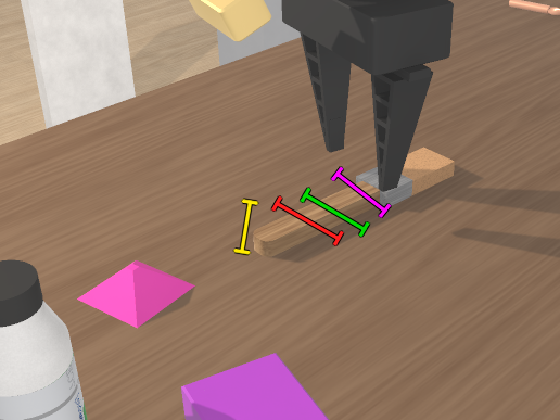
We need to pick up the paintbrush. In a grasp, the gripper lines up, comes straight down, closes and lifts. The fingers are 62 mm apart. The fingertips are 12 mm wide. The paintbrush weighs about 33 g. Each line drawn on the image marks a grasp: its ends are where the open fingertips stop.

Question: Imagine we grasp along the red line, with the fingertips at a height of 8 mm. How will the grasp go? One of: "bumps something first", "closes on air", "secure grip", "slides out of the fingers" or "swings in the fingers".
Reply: secure grip
